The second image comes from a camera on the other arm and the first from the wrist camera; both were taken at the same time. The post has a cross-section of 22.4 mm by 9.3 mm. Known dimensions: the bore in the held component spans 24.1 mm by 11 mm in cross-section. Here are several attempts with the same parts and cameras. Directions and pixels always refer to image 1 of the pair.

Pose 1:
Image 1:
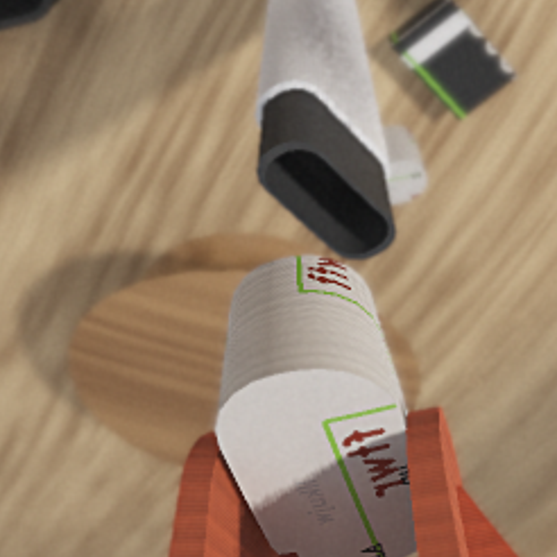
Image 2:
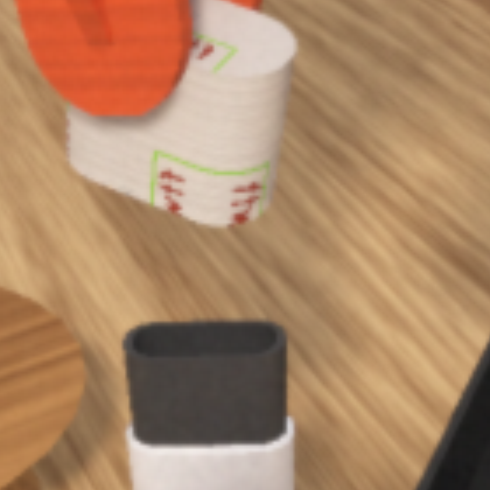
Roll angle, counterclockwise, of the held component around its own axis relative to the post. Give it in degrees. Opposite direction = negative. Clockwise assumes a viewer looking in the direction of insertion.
-25
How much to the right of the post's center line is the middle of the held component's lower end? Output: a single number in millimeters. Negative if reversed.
-2
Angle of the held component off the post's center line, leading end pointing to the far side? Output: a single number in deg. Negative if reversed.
+12
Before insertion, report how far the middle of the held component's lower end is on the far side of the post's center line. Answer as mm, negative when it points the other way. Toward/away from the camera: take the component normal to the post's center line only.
+6
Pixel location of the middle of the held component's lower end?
(319, 358)
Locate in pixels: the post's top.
(328, 205)

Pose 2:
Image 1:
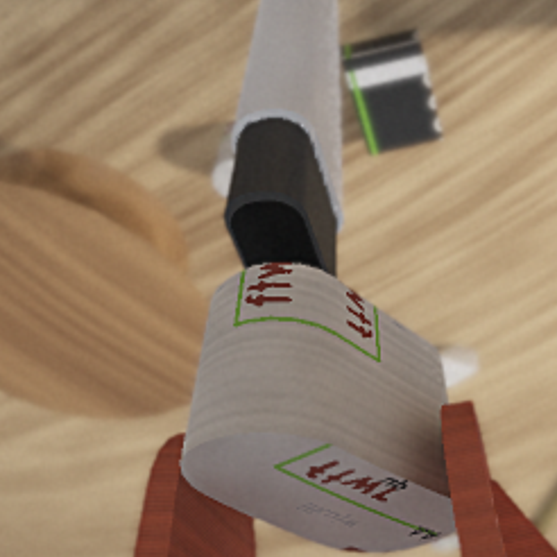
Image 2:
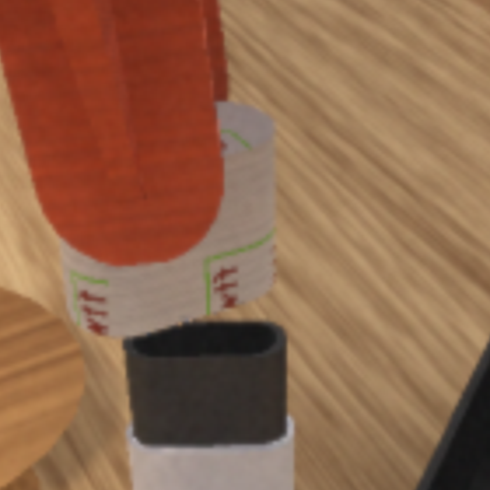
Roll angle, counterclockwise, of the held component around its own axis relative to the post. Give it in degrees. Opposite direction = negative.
+29
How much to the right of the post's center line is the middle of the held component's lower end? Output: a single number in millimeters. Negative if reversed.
+5
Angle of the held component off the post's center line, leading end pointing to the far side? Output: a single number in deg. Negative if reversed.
+1
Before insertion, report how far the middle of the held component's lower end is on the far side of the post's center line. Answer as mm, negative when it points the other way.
+2
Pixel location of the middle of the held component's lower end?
(330, 340)
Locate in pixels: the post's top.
(282, 263)

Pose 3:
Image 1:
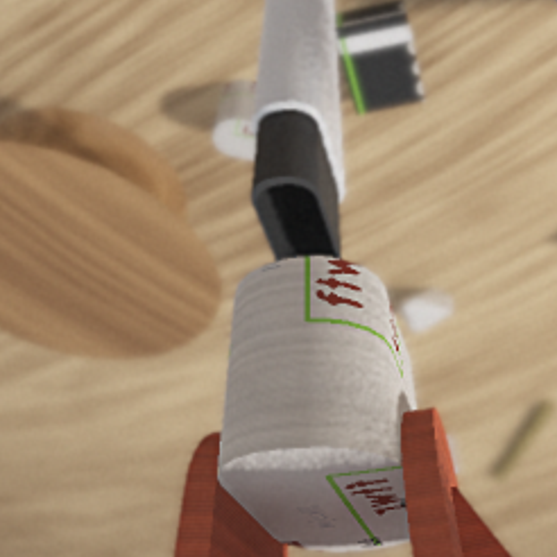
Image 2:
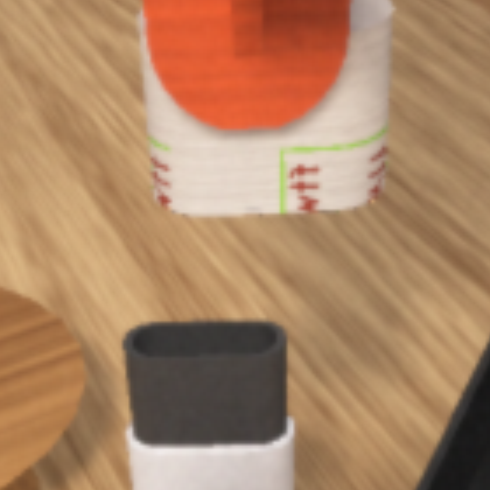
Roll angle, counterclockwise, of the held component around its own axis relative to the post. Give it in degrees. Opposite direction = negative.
+1
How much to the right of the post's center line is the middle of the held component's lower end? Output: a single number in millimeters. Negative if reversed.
+3
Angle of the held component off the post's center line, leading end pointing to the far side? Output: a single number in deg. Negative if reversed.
0
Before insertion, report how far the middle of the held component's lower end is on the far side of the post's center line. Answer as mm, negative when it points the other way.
-10
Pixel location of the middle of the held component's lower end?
(327, 335)
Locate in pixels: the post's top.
(298, 233)

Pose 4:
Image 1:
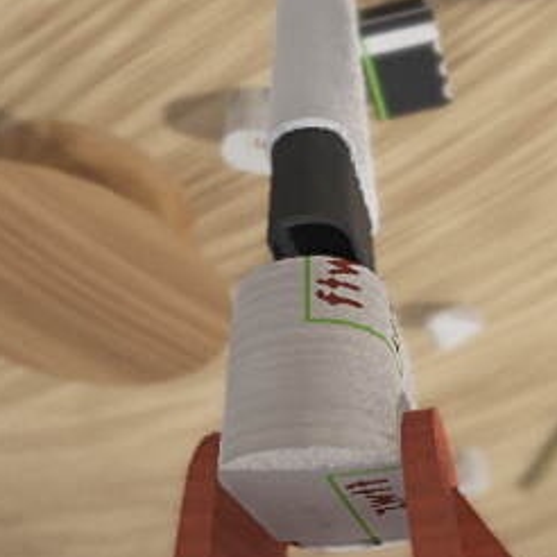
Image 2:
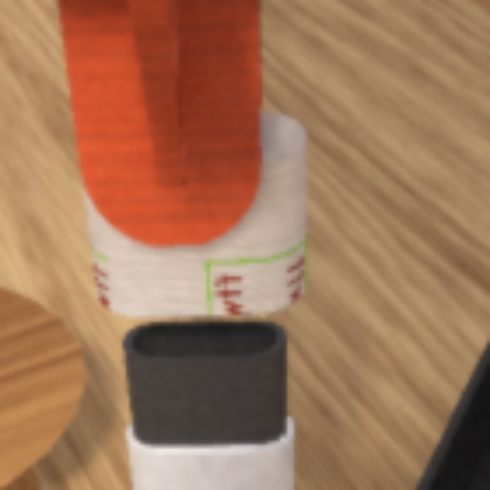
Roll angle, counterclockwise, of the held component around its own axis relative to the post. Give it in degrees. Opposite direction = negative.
0
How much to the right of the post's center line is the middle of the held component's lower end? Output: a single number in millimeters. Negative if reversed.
0
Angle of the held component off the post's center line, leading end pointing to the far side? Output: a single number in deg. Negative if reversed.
0
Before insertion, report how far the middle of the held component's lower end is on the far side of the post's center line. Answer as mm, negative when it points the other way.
0
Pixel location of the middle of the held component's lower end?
(327, 335)
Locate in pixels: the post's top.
(326, 279)

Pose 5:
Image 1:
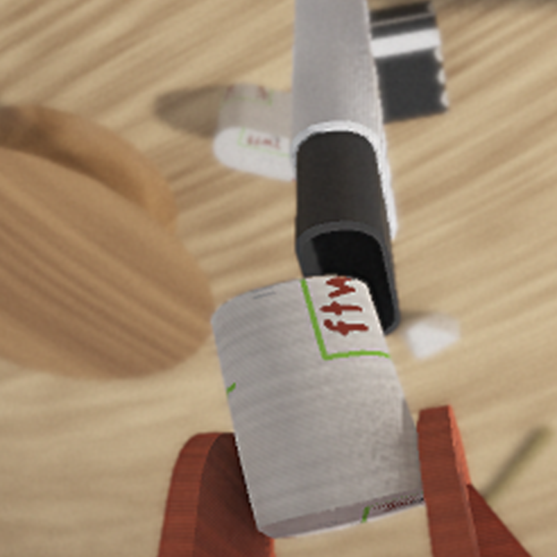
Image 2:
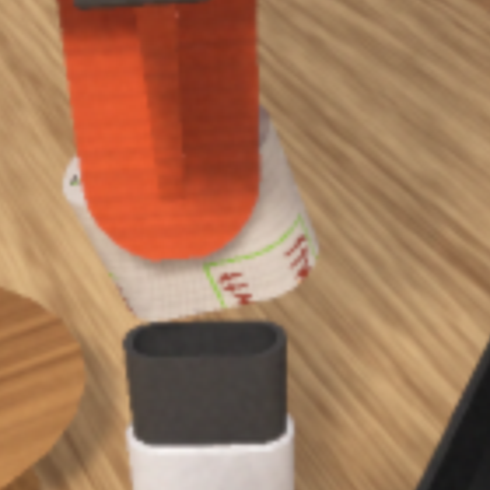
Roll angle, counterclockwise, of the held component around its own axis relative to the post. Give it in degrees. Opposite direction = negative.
-6
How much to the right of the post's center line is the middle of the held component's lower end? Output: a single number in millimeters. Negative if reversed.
-6
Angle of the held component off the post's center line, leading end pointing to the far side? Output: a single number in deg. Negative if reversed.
-16
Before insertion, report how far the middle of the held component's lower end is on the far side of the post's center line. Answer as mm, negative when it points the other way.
-1
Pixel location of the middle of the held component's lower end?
(294, 330)
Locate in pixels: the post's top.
(350, 288)
